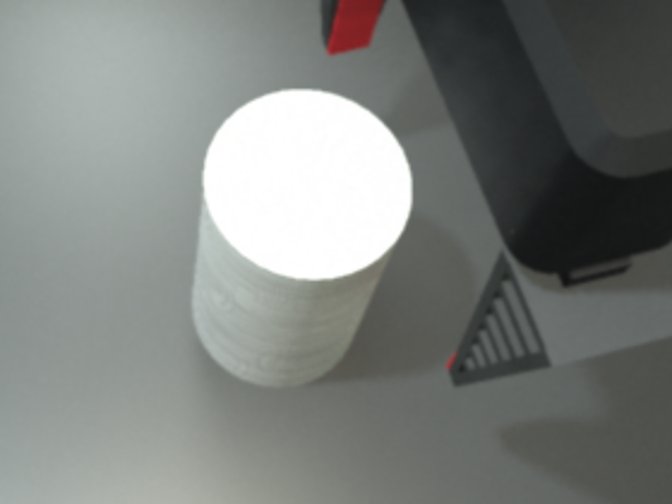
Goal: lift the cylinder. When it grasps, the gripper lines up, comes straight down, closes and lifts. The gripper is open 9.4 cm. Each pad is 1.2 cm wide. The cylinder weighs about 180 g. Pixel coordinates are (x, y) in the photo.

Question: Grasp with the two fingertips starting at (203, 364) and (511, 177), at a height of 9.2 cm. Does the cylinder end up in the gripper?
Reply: No
